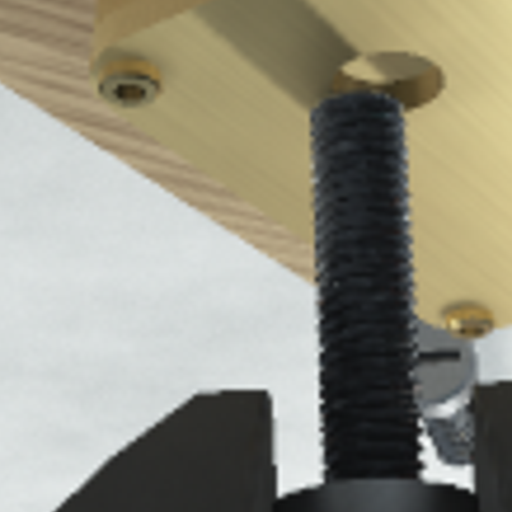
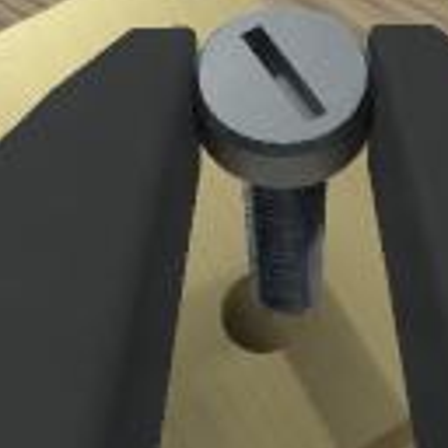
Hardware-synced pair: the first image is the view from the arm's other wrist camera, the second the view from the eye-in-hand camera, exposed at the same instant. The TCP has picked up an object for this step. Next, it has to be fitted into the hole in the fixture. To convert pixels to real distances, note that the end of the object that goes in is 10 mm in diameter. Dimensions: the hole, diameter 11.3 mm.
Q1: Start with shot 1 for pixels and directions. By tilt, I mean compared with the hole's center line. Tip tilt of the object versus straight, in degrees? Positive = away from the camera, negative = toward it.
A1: -5°
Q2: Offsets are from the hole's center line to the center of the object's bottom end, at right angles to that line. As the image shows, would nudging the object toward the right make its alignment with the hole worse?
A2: No
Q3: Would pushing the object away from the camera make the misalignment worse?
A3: Yes
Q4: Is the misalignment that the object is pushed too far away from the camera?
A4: Yes
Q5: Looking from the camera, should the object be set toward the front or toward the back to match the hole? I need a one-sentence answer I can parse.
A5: It should be set toward the front.
